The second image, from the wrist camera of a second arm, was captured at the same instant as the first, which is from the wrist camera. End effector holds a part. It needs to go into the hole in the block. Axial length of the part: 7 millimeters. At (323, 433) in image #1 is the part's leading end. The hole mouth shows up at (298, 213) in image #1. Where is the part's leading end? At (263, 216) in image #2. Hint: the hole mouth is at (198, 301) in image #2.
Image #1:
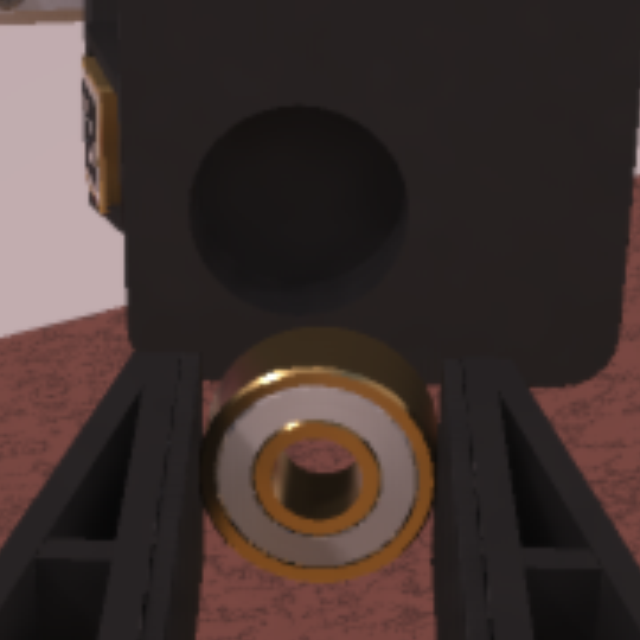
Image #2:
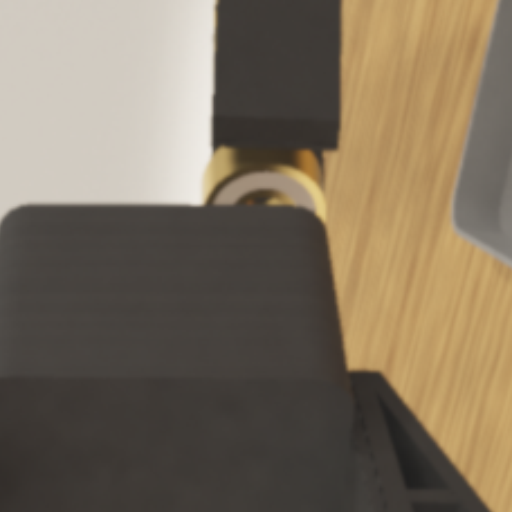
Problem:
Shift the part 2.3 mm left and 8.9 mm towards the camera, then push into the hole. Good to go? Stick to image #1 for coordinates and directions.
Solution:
No. Swing the part's rear end 3 degrees right, pivoting on its leading end. Then make that move, and guide it straight in.
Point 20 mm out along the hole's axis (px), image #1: (293, 308)
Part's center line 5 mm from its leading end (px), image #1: (318, 464)
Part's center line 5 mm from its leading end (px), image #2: (261, 193)
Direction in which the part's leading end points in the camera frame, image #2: [-0.02, 0.73, -0.68]
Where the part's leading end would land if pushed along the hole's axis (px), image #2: (272, 316)
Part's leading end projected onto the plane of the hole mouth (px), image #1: (324, 320)
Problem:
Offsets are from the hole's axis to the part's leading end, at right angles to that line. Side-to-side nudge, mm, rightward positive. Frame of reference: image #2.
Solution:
-8.7 mm
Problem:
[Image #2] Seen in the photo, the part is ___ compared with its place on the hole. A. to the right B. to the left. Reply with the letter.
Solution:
A
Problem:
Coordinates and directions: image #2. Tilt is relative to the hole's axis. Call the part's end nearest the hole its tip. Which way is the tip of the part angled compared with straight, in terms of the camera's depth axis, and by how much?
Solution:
Away from the camera, 3°
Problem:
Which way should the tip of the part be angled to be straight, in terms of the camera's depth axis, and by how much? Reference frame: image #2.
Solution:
Toward the camera, 3°
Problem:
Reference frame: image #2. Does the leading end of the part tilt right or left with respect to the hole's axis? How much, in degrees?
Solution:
0 degrees
